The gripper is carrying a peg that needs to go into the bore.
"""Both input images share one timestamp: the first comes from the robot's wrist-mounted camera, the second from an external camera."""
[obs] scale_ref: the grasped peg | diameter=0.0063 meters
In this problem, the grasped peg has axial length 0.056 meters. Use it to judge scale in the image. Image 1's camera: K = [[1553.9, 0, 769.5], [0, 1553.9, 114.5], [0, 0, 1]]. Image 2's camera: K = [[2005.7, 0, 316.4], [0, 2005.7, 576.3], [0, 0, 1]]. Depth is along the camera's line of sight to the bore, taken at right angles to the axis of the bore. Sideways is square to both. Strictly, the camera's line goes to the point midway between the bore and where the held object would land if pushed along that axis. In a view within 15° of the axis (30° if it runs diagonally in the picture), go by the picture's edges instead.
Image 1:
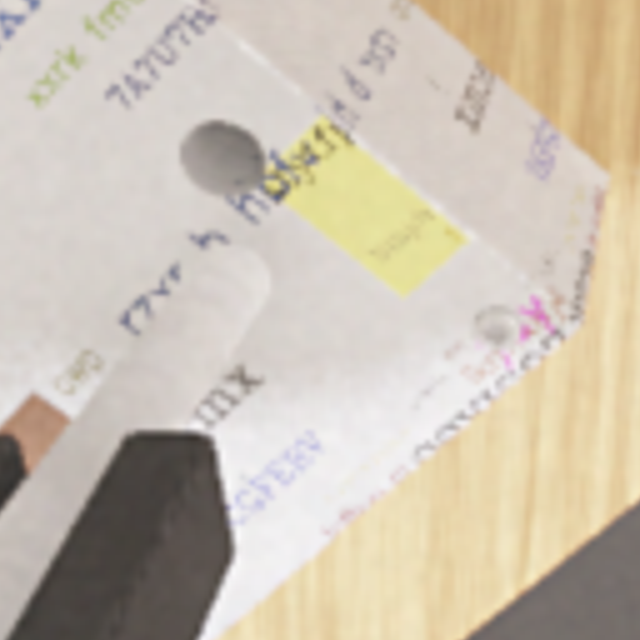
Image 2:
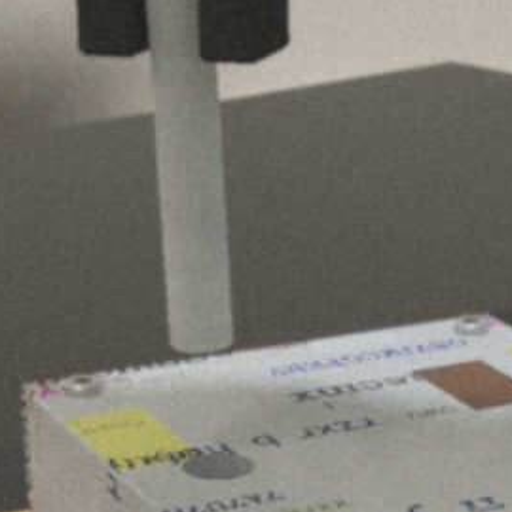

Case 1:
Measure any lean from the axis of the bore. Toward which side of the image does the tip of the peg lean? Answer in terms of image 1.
Right
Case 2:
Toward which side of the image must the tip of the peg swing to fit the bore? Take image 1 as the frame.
Left
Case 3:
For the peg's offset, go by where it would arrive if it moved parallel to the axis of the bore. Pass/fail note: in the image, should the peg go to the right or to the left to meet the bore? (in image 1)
To the left
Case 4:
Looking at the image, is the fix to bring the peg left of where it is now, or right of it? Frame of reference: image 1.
The fix is to bring it left.
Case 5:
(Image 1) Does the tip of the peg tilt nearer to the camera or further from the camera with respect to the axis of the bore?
Further
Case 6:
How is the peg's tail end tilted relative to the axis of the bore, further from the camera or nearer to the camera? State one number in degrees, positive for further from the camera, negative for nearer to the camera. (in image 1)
-4.3
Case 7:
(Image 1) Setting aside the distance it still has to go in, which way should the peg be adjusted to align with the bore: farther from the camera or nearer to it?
Nearer
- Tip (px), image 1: [231, 279]
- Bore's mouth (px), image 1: [223, 159]
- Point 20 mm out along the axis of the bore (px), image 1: [141, 281]
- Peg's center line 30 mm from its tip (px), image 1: [82, 490]
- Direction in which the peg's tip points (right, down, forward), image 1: [-0.01, -0.35, 0.94]
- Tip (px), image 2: [201, 340]
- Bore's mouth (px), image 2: [218, 466]
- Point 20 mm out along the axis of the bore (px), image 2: [213, 275]
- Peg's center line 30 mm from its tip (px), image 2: [182, 47]
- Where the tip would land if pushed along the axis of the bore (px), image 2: [204, 446]
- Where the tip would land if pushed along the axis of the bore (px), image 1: [270, 210]
